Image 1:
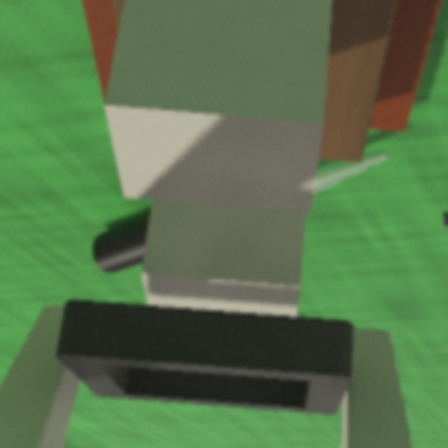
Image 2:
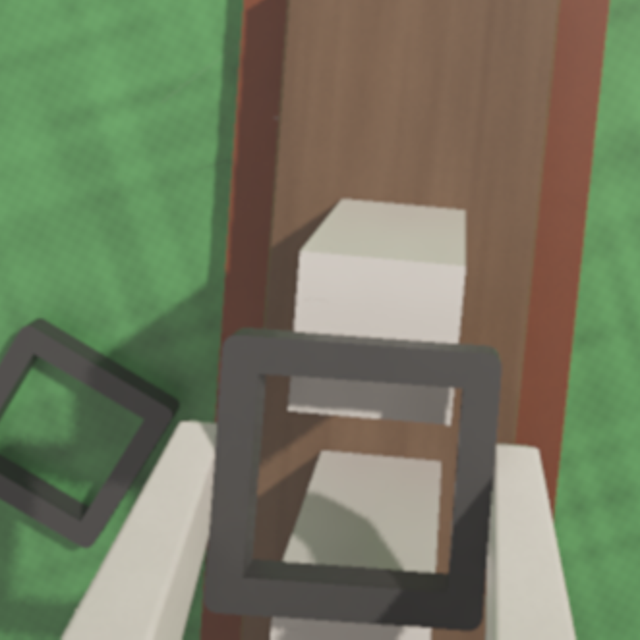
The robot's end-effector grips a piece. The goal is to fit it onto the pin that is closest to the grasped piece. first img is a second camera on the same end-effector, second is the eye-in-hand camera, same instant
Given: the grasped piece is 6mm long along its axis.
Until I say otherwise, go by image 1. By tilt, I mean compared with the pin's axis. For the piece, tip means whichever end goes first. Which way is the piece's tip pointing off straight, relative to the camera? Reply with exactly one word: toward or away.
toward

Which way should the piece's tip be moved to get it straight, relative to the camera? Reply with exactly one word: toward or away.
away

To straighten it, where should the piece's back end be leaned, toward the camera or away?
It should be leaned toward the camera.

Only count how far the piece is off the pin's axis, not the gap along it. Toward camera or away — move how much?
13 mm away from the camera.
